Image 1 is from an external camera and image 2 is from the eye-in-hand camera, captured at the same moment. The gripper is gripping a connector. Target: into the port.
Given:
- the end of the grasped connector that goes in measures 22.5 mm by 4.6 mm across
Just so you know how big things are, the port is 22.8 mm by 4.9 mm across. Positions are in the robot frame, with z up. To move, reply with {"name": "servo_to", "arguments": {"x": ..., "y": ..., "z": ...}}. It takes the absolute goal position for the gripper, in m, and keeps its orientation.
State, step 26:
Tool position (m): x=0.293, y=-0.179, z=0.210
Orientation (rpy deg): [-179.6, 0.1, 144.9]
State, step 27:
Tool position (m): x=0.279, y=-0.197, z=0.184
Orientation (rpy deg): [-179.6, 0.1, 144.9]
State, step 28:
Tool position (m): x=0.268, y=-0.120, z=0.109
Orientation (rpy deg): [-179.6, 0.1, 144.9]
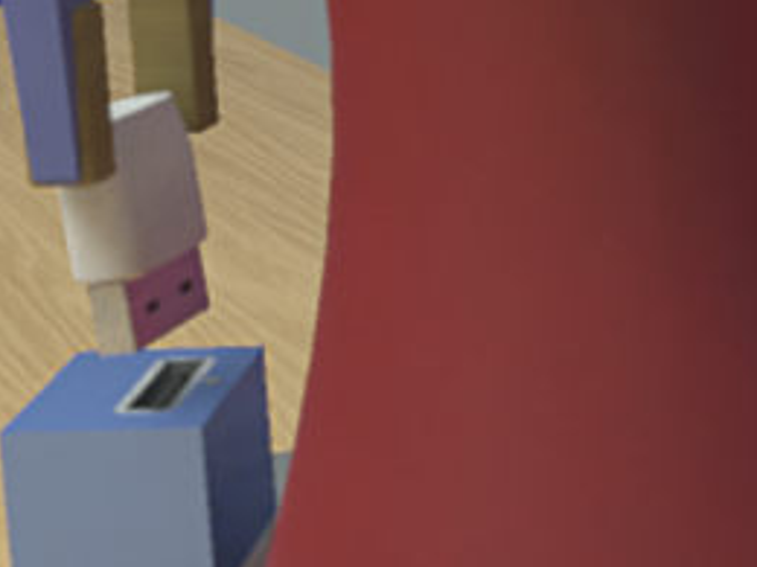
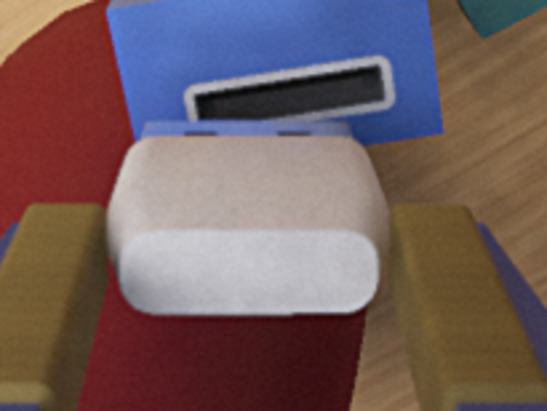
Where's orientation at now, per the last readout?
[-179.6, 0.1, 144.9]
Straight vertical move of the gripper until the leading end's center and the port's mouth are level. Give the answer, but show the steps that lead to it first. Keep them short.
Now at x=0.268, y=-0.120, z=0.109
Move by x=0.000, y=0.000, z=-0.007
x: 0.268 + 0.000 = 0.268
y: -0.120 + 0.000 = -0.120
z: 0.109 - 0.007 = 0.102
Answer: {"name": "servo_to", "arguments": {"x": 0.268, "y": -0.120, "z": 0.102}}
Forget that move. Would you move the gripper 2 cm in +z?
{"name": "servo_to", "arguments": {"x": 0.268, "y": -0.120, "z": 0.129}}
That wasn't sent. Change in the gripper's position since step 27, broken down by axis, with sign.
x=-0.011, y=0.077, z=-0.075
